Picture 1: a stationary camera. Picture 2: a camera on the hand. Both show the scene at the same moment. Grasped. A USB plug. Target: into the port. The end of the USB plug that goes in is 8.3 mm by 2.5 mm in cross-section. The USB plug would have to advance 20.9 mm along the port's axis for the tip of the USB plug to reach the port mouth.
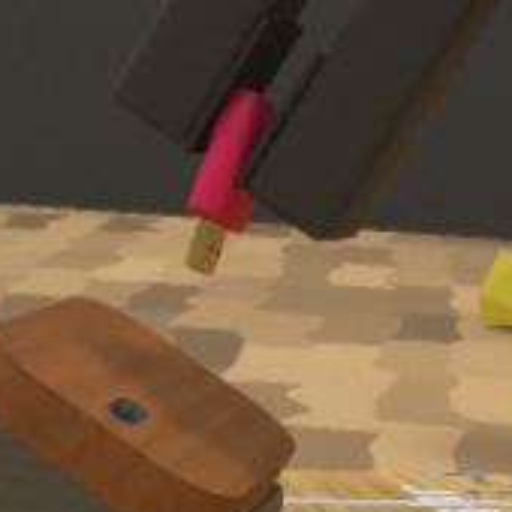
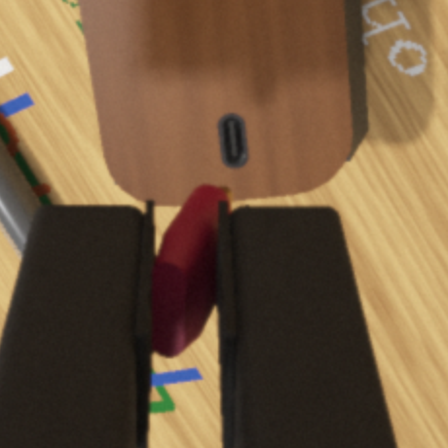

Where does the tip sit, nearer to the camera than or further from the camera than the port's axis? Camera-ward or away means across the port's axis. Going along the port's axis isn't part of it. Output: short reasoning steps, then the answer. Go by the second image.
The second image: tip at [223, 213], port at [233, 141]
The first image: tip at [198, 271], port at [127, 410]
Let g be the gap along the axis, d the offset away from the second image's camera, and s the offset to the right in the second image
s ≈ -2.2 mm
In the second image it looks 9.5 mm out along the axis: 0.55 g + 0.84 d + 0.01 s = 9.5
In the first image it looks 20.8 mm out along the axis: 0.96 g - 0.28 d - 0.06 s = 20.8
Solving: g = 20.9 mm, d = -2.3 mm
Final answer: Nearer
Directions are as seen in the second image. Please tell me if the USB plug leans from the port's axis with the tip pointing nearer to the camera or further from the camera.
Further
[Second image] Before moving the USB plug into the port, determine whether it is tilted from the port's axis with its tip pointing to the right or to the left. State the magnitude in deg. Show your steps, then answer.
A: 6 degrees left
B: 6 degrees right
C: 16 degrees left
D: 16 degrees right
Tip at [223, 213]
20 mm back along its center line: [180, 287]
If it were straight, that would be at [229, 324]
The difference has a component of 46.8 px to the left
At about 8.59 px/mm, that's 46.8 / 8.59 = 5.4 mm
Its back end leans asin(5.4 / 20) = 16° that way, so its tip points to the right
Final answer: D
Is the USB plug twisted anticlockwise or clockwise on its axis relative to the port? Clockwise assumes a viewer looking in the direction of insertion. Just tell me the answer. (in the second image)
Clockwise
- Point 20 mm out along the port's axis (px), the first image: [203, 287]
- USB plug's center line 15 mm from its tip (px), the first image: [234, 166]
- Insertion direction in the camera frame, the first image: [-0.51, 0.85, 0.14]
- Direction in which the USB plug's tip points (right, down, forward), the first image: [-0.33, 0.93, -0.16]
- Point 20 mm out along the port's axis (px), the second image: [239, 222]
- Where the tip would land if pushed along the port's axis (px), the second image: [218, 130]
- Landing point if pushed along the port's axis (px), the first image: [119, 399]
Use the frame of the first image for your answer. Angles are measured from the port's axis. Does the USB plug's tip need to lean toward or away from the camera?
It needs to lean away from the camera.
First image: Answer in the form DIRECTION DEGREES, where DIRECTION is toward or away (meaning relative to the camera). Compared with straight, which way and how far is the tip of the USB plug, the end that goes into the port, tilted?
toward 16
